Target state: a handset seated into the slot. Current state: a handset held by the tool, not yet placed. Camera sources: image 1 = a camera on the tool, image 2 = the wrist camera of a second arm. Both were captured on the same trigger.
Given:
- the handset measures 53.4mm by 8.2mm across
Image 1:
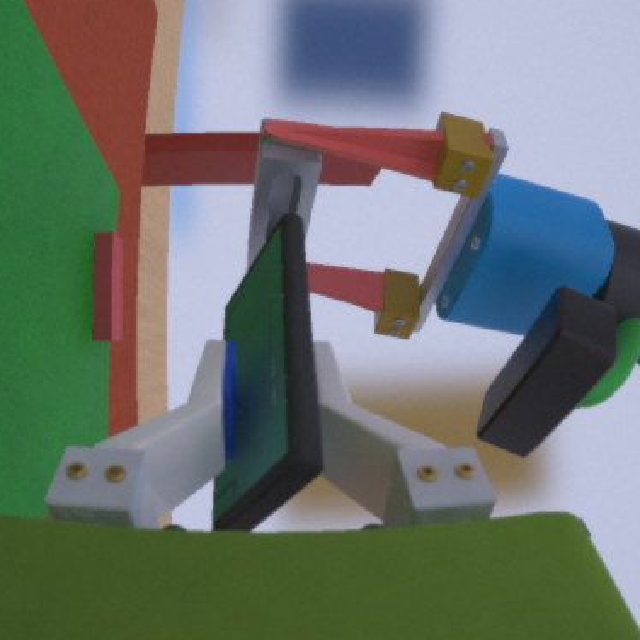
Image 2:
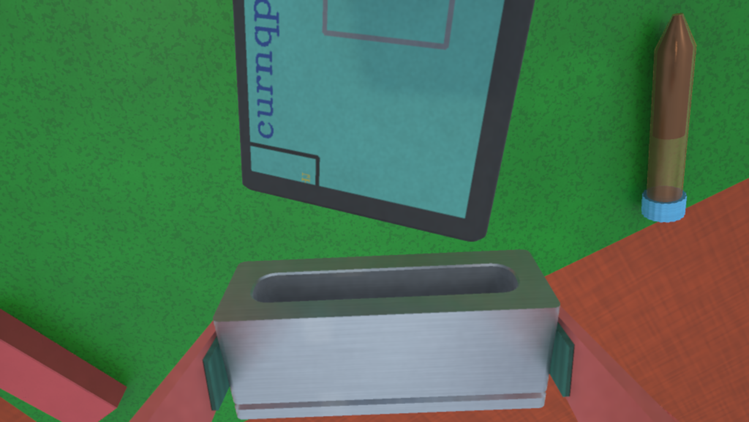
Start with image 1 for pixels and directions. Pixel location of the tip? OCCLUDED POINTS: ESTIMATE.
(261, 266)
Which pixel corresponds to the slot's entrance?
(279, 231)
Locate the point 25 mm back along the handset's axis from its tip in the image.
(260, 314)
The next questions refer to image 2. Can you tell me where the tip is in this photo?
(357, 207)
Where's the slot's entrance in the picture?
(384, 282)
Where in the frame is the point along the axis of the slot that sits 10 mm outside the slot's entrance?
(382, 240)
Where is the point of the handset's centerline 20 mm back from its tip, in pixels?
(363, 112)
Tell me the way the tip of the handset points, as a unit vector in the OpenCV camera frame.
[-0.08, 0.90, 0.43]
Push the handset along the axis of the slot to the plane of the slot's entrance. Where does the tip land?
(361, 267)
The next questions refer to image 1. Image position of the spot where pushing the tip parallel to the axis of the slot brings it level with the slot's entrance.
(262, 239)
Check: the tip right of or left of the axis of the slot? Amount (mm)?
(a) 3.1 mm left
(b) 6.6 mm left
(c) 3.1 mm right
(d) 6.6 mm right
b
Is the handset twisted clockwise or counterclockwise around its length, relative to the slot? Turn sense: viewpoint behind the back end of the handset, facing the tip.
clockwise
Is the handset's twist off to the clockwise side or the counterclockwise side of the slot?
clockwise
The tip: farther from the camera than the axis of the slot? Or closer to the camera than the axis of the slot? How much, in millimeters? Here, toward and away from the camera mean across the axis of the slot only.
4.4 mm farther
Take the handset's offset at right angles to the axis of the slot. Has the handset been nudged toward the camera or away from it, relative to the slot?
Away from it
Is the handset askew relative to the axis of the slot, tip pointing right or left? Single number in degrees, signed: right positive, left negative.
-1
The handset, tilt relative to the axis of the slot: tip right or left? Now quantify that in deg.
1° left
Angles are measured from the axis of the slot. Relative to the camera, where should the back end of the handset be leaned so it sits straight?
Away from the camera
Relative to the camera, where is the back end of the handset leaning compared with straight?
Toward the camera
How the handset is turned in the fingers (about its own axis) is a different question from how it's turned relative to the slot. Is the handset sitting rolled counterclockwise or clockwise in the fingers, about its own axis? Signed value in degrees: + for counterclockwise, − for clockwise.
-26
